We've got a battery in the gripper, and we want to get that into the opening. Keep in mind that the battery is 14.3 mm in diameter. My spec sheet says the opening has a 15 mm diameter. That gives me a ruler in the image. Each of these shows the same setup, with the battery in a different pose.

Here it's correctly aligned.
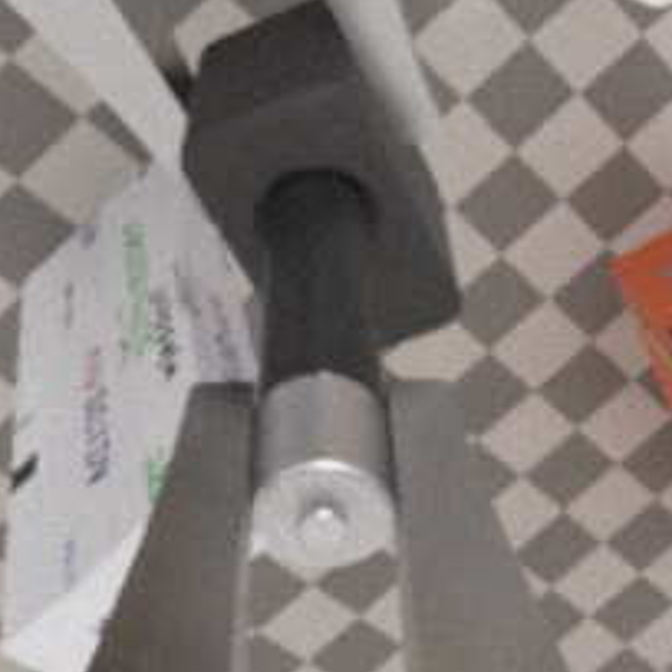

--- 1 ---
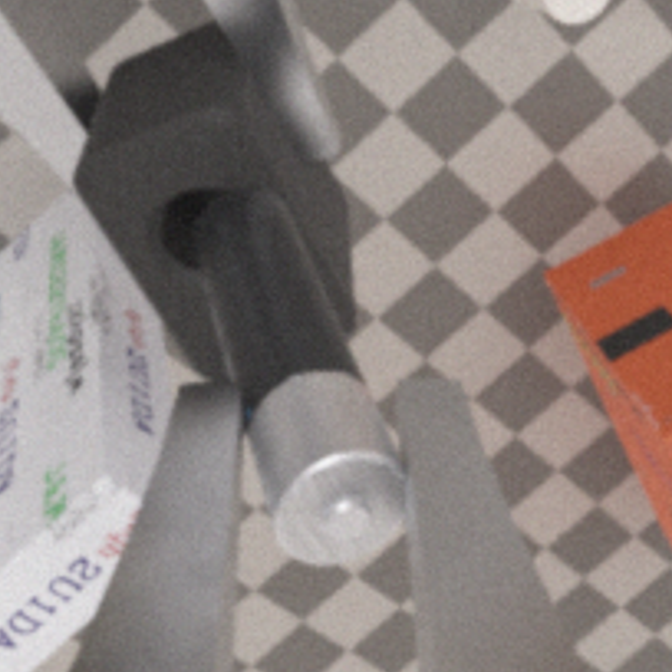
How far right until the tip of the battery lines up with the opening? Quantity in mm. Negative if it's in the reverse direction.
-4.7
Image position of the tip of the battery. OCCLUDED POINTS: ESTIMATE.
(241, 230)
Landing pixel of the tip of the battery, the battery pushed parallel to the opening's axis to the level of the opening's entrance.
(242, 217)

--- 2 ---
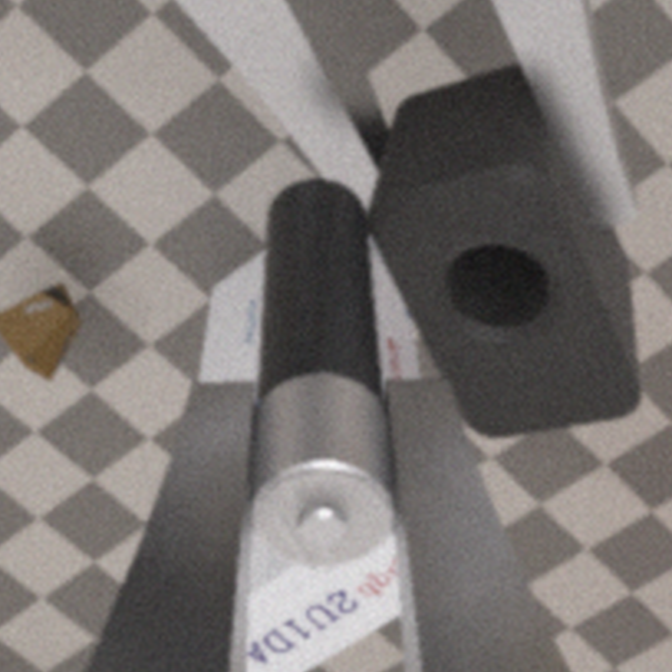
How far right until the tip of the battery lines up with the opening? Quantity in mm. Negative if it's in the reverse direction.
26.9
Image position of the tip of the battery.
(316, 218)
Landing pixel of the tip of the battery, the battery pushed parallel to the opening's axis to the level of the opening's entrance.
(318, 212)

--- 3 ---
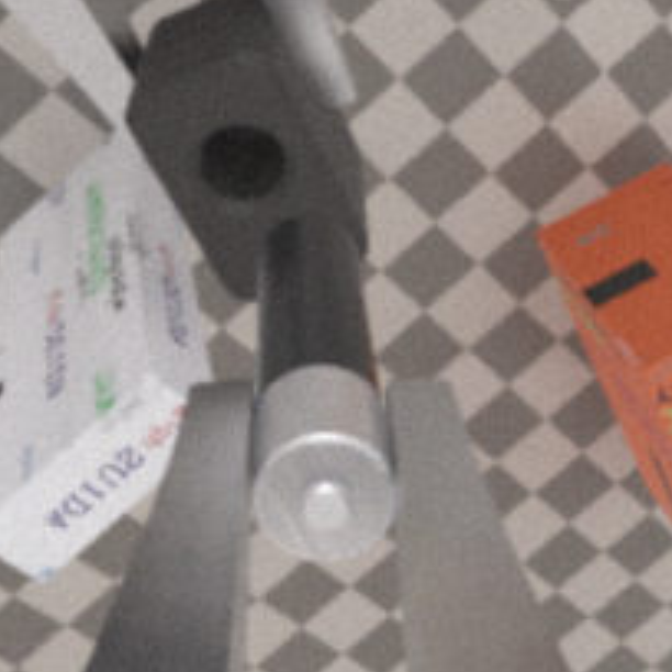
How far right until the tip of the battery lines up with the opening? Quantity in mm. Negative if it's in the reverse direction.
-10.9
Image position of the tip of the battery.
(308, 259)
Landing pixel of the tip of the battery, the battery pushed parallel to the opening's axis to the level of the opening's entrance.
(307, 164)

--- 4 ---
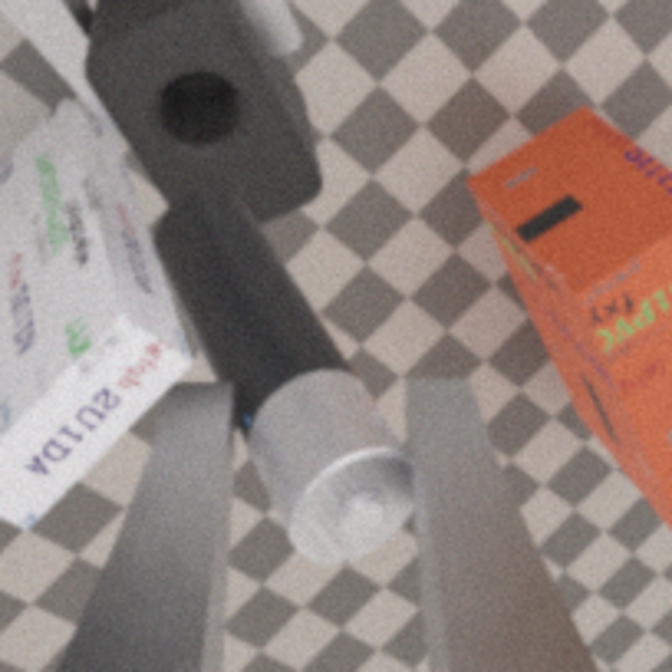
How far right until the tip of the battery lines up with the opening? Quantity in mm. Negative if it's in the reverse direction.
0.1
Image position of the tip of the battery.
(202, 232)
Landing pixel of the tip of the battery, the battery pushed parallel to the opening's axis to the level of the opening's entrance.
(198, 101)

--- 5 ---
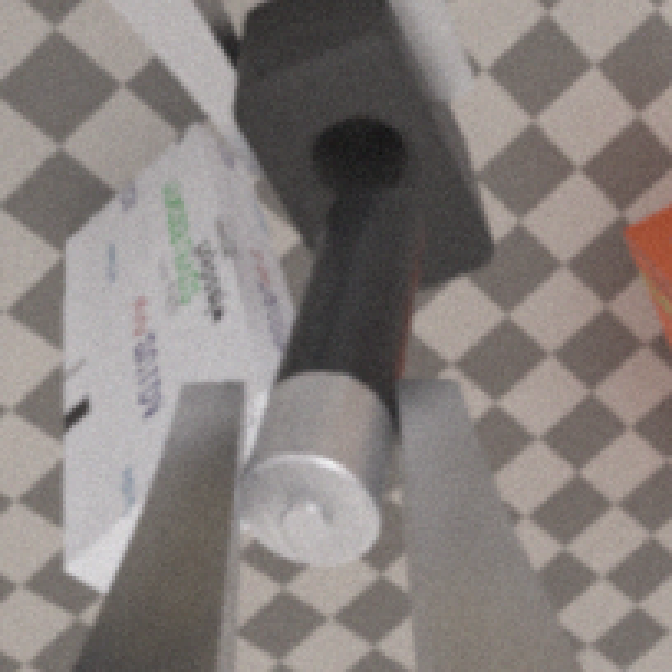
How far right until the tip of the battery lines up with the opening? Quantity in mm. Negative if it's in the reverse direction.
-1.3
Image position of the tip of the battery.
(375, 228)
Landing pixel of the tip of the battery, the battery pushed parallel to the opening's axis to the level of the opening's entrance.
(370, 177)

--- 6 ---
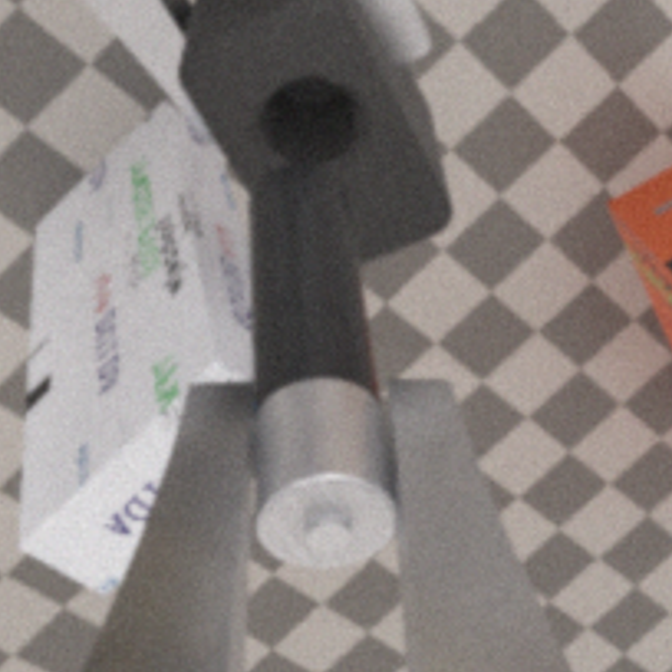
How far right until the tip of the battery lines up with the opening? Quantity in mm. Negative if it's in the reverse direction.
1.8
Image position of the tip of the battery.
(298, 201)
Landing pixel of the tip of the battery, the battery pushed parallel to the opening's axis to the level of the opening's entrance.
(298, 157)

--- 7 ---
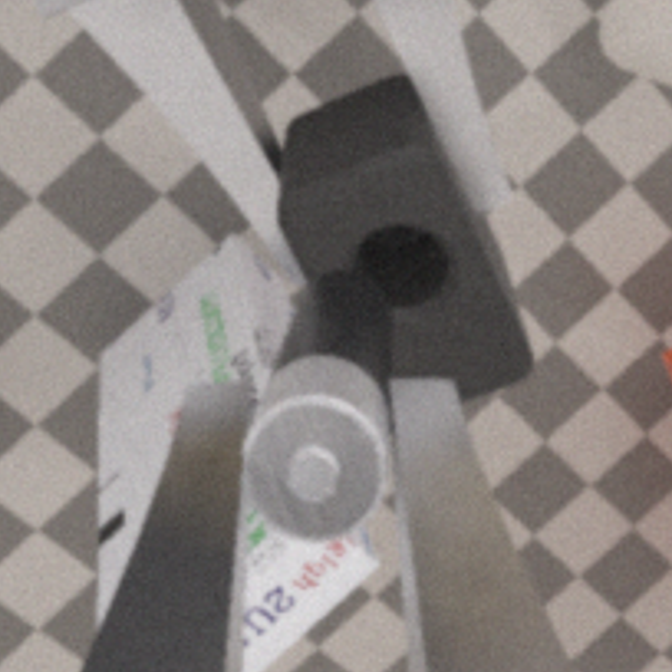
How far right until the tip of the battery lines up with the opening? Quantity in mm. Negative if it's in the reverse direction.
8.9
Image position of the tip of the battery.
(343, 318)
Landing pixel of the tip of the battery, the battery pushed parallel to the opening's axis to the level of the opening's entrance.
(343, 273)
